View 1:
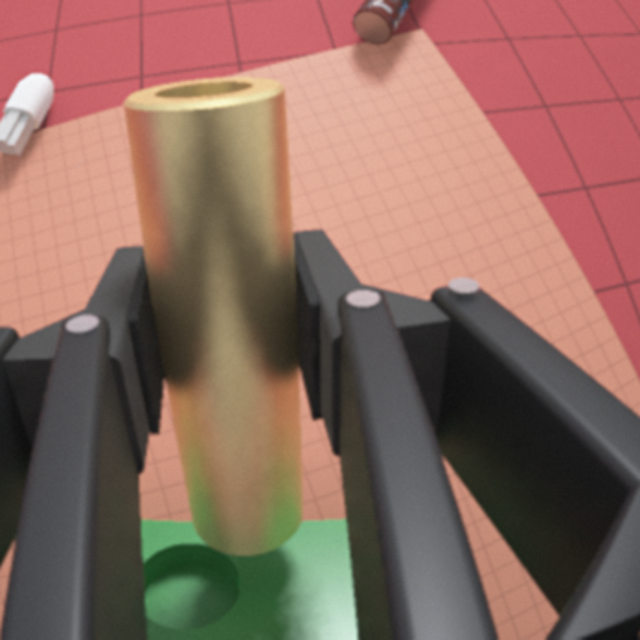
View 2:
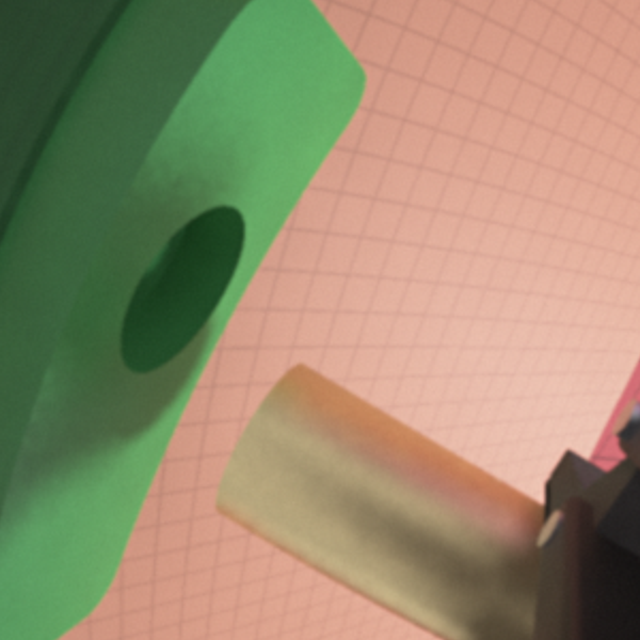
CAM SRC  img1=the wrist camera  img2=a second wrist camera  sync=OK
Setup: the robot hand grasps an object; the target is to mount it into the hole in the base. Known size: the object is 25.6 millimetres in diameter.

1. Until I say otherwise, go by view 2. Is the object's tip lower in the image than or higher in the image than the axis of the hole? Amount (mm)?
11.0 mm lower
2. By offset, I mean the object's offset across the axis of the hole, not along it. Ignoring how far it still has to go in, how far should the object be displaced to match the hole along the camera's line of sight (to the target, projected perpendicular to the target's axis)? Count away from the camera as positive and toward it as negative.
-14.3 mm
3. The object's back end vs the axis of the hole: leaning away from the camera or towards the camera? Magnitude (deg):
2 degrees away
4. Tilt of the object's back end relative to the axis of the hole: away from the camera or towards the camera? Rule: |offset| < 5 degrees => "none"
none
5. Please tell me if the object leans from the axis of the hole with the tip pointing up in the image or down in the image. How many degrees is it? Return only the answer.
3 degrees down
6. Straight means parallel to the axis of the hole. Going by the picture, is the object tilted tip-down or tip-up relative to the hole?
tip-down
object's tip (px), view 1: (247, 512)
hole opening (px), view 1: (186, 584)
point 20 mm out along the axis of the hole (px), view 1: (177, 539)
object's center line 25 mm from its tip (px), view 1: (238, 435)
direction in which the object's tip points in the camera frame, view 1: [0.08, 0.94, 0.33]
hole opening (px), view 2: (185, 290)
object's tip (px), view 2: (261, 438)
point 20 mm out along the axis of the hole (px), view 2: (299, 367)
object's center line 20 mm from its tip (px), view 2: (374, 505)
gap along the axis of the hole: 17.3 mm
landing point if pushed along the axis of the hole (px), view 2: (174, 377)
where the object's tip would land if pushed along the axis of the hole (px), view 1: (250, 552)
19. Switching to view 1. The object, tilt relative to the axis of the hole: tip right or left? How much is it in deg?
1 degree right
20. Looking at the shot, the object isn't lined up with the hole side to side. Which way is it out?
Right
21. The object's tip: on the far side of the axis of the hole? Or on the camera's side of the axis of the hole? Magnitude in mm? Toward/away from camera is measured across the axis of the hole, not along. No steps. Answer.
7.5 mm to the far side
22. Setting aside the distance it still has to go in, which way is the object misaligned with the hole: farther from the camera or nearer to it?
Farther
